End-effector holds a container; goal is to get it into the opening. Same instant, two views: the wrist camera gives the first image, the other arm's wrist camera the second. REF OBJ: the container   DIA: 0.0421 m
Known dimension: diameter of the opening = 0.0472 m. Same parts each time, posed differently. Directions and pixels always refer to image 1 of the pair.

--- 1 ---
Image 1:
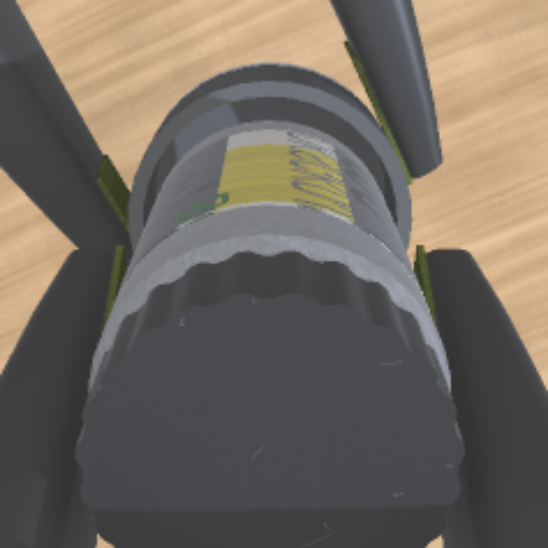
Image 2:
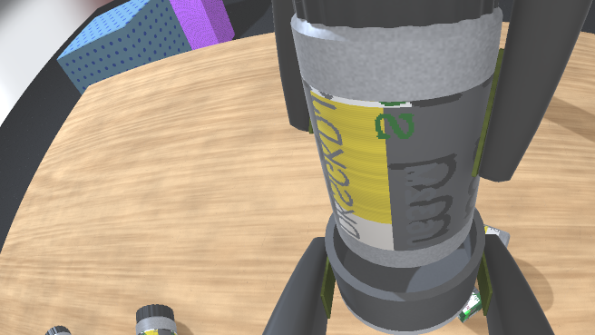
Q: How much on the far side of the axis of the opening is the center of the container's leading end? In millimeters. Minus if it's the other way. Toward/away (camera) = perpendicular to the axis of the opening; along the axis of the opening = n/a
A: 0
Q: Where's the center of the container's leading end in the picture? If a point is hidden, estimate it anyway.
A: (270, 234)
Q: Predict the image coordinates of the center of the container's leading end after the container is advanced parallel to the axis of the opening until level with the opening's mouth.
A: (270, 222)

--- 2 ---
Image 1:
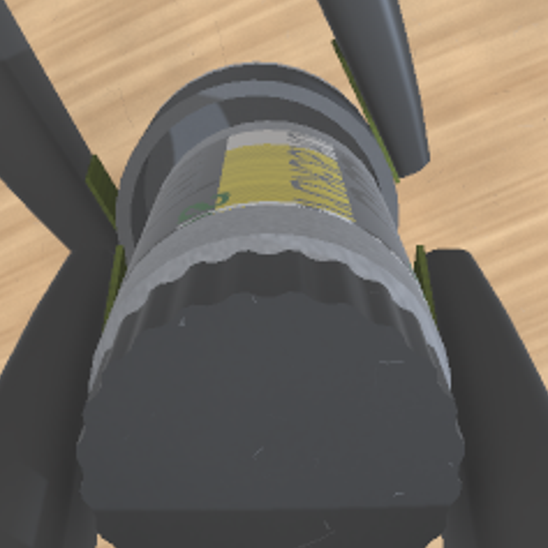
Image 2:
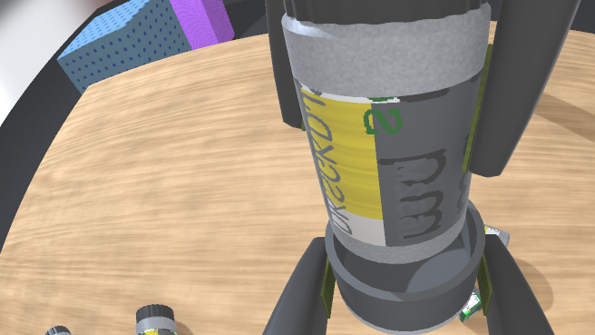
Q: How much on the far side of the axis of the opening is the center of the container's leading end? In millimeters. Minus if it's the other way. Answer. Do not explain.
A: 0
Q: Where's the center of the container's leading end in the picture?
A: (269, 234)
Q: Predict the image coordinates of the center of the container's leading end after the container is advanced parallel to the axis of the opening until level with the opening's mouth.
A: (269, 222)

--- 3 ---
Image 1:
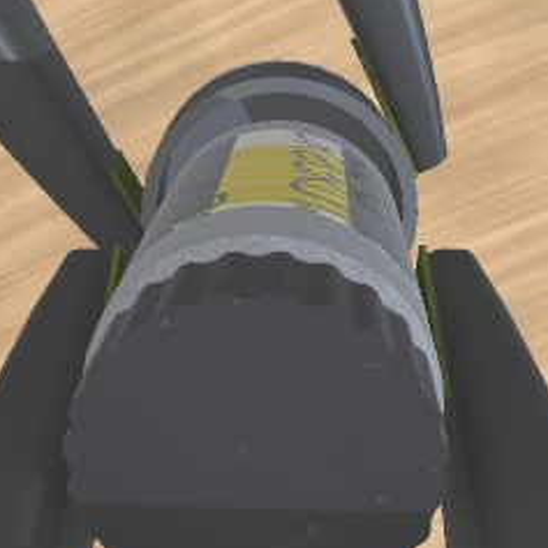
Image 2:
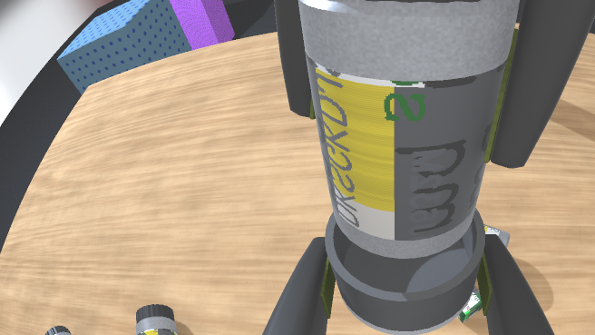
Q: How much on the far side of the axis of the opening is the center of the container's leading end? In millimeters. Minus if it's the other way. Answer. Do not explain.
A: 0
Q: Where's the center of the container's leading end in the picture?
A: (280, 234)
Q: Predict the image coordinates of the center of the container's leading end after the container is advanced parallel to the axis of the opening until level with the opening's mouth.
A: (279, 214)

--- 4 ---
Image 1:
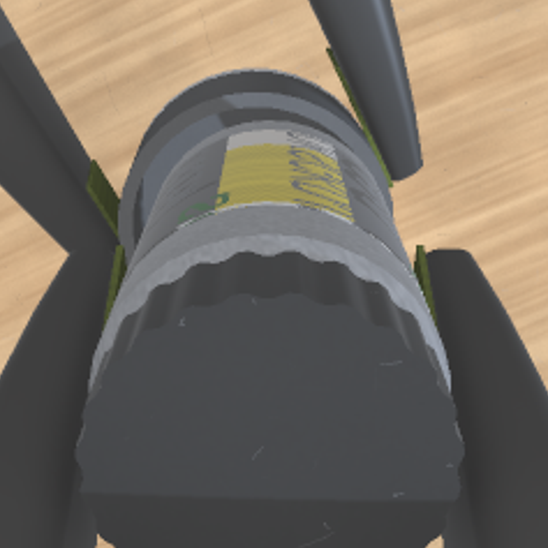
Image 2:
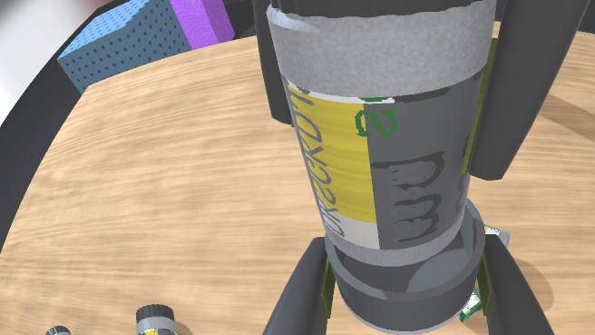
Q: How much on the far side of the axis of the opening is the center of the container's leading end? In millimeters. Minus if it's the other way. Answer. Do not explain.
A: -3
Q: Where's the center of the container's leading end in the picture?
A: (270, 234)
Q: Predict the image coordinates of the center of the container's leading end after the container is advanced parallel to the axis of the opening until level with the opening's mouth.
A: (268, 213)

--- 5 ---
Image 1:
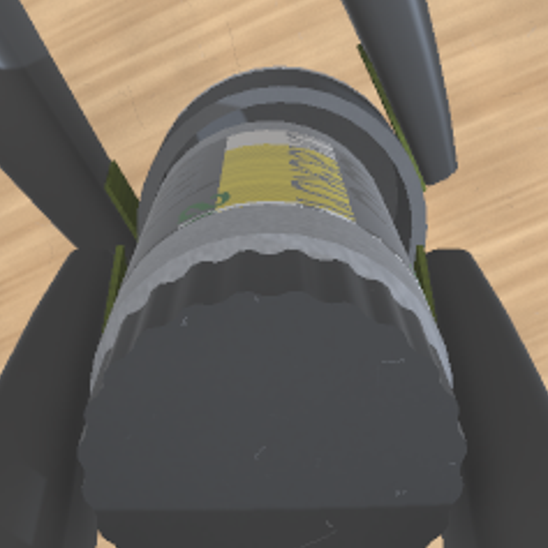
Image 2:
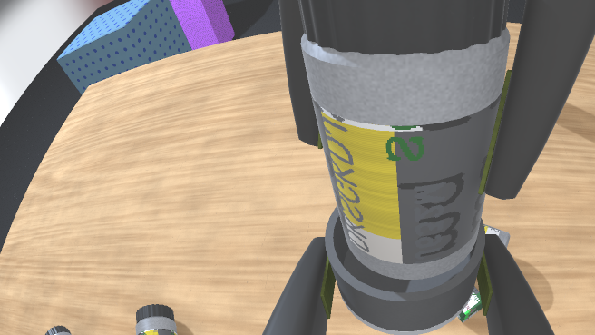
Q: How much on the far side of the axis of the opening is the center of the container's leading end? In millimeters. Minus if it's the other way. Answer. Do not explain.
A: 0
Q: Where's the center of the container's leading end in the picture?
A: (268, 235)
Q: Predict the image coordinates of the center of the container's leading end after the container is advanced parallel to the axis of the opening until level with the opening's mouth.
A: (268, 229)

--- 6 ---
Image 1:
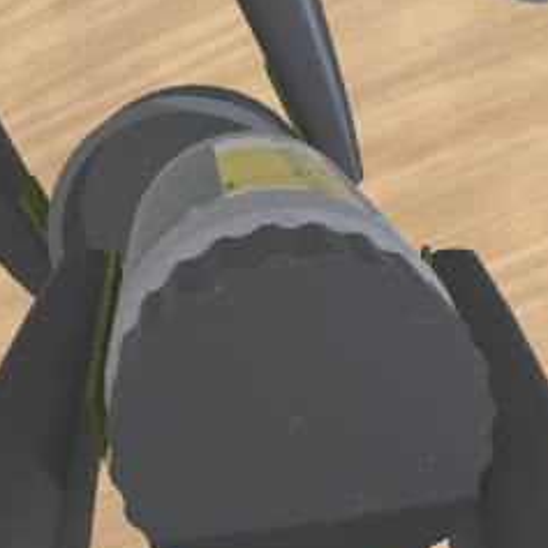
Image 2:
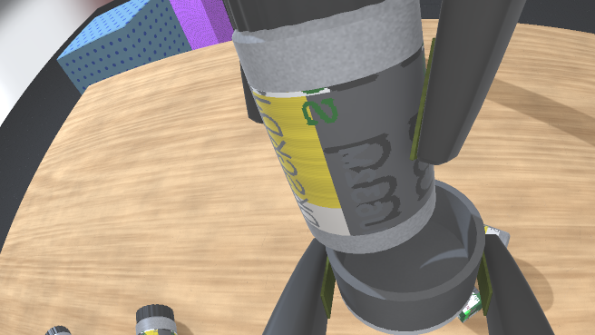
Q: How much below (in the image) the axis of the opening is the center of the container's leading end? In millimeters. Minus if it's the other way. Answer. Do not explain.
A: 0
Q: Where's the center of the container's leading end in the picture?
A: (249, 246)
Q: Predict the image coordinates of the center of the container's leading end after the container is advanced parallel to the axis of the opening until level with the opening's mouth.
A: (250, 237)
